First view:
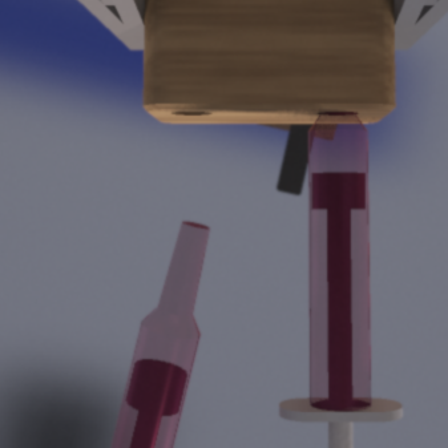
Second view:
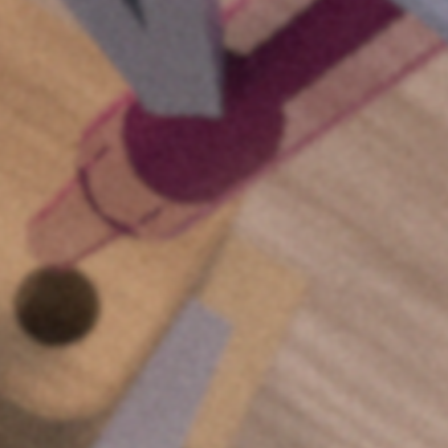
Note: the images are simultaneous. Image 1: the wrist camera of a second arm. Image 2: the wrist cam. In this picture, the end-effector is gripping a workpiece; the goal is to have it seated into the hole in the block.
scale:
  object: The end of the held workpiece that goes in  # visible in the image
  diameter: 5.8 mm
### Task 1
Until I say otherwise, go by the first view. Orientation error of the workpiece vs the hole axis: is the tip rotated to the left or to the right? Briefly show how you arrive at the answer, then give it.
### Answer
Tip at (196, 225)
30 mm back along its center line: (152, 402)
If it were straight, that would be at (194, 414)
The difference has a component of 42.0 px to the left
At about 6.21 px/mm, that's 42.0 / 6.21 = 6.8 mm
Its back end leans asin(6.8 / 30) = 13° that way, so its tip points to the right
=> Right

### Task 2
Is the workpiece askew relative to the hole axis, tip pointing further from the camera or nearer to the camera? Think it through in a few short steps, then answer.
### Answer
If it were straight, the workpiece would be seen about 91° from end-on
It's seen about 99° from end-on
Its back end leans 99 - 91 = 8° further from the camera, so its tip points nearer to the camera
=> Nearer

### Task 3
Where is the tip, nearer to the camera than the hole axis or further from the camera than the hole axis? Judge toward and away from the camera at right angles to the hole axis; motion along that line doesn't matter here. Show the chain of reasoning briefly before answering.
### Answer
The first view: tip at (196, 225), hole at (191, 113)
The second view: tip at (56, 238), hole at (57, 305)
Let g be the gap along the axis, d the offset away from the first view's camera, and s the offset to the right in the first view
s ≈ 1.0 mm
In the first view it looks 18.3 mm out along the axis: 1.0 g + 0.1 d = 18.3
In the second view it looks 4.6 mm out along the axis: 0.29 g + 0.89 d + 0.36 s = 4.6
Solving: g = 18.4 mm, d = -1.2 mm
=> Nearer

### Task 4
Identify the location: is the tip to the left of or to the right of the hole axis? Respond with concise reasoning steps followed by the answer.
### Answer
Tip at (196, 225), hole at (191, 113)
Gap along the axis ≈ 18.5 mm
Pushed straight in, it lands at (197, 112)
Its miss has a component of 5.8 px to the right
Scale that way ≈ 6.01 px/mm
Offset = 5.8 / 6.01 = 1.0 mm
=> Right
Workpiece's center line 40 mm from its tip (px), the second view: (285, 63)
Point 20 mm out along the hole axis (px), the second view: (80, 226)
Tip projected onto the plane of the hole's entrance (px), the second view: (36, 311)

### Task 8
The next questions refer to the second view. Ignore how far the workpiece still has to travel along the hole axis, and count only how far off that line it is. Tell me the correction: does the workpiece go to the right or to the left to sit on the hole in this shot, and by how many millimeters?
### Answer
To the right, 1.4 millimeters

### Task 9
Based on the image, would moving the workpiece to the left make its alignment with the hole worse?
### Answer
Yes
